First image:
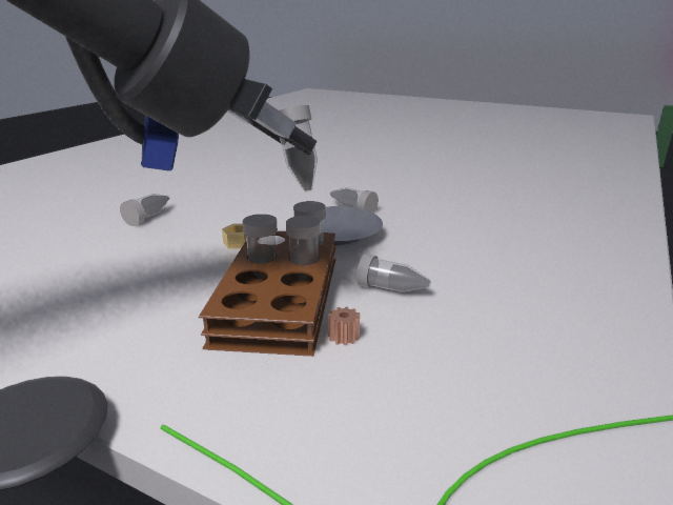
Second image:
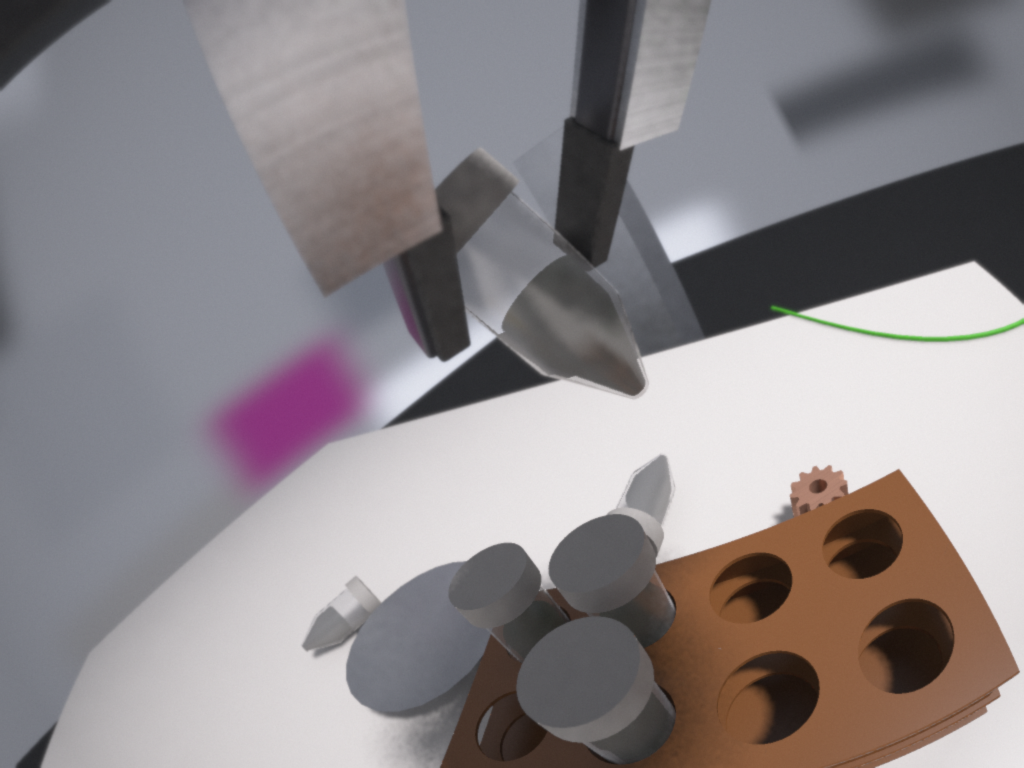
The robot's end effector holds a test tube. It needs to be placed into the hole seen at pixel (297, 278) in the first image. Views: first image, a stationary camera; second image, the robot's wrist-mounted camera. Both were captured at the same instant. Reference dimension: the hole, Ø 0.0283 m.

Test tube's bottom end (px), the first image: (308, 191)
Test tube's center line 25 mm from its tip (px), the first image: (301, 160)
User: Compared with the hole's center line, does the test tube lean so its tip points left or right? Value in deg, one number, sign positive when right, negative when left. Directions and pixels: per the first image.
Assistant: 11
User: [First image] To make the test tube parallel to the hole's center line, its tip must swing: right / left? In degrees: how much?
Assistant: 11° left
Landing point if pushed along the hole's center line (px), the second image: (717, 572)
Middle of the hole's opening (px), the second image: (750, 586)
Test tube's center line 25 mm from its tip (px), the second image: (571, 324)
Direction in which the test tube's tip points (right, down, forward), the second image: [0.74, 0.58, 0.34]
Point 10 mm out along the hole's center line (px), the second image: (745, 568)
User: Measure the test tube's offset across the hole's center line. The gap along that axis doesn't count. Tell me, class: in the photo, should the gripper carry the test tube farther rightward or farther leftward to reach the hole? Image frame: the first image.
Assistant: It should carry it farther leftward.
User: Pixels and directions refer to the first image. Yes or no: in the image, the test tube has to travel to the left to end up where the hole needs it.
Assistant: Yes
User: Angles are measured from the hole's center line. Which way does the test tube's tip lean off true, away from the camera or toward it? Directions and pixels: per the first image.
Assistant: Toward
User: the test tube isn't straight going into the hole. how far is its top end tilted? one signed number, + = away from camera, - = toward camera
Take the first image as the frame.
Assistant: +17°
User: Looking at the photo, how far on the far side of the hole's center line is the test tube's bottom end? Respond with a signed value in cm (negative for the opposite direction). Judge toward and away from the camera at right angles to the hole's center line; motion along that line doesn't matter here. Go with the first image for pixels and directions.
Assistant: 0.83
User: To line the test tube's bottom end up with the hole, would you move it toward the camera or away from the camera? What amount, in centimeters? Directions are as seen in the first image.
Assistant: 0.83 cm toward
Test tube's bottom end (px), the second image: (638, 388)
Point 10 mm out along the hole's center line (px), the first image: (296, 268)
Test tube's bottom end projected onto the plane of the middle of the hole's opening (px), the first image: (310, 273)
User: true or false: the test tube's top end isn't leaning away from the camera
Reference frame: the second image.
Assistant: true
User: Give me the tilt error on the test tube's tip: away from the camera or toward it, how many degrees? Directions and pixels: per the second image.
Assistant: Away from the camera, 13°
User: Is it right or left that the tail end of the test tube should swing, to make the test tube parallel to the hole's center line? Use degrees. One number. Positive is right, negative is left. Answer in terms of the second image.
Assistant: 16
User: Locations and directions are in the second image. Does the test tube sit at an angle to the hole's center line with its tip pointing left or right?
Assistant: Right
